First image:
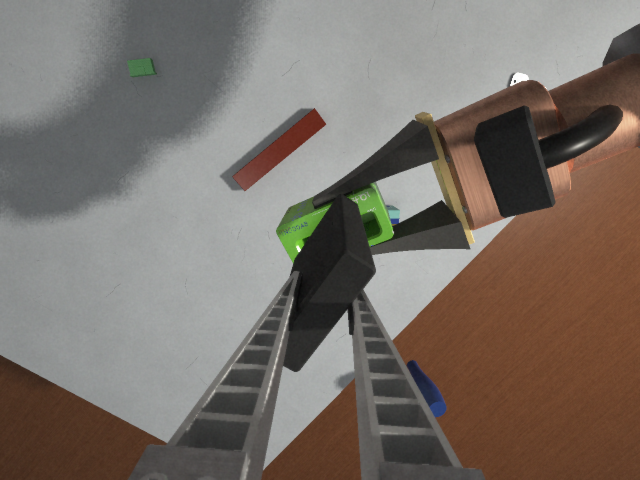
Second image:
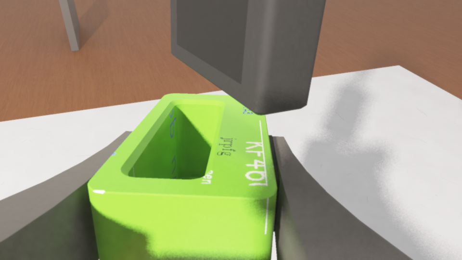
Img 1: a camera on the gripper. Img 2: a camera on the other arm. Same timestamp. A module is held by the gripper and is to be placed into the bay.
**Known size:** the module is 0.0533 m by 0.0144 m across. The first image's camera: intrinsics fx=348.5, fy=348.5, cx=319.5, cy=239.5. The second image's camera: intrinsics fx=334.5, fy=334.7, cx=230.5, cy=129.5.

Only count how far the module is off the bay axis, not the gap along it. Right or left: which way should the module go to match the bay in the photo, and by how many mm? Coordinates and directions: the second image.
Left, 11.6 mm
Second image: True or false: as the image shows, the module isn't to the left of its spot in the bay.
True
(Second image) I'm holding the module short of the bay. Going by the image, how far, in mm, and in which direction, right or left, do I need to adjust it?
11.6 mm, left
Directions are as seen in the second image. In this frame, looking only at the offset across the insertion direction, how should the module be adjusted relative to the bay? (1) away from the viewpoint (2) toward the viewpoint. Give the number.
2
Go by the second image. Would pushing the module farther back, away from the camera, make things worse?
Yes
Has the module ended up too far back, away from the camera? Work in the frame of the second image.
Yes
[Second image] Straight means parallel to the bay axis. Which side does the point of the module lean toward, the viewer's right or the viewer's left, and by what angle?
The viewer's left, 2°
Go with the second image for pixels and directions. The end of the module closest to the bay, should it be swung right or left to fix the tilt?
It should be swung right.
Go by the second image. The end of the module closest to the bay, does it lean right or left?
It leans left.
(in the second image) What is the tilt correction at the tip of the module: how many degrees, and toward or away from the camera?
5° toward the camera
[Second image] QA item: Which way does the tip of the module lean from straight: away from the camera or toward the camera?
The tip leans 5° away from the camera.
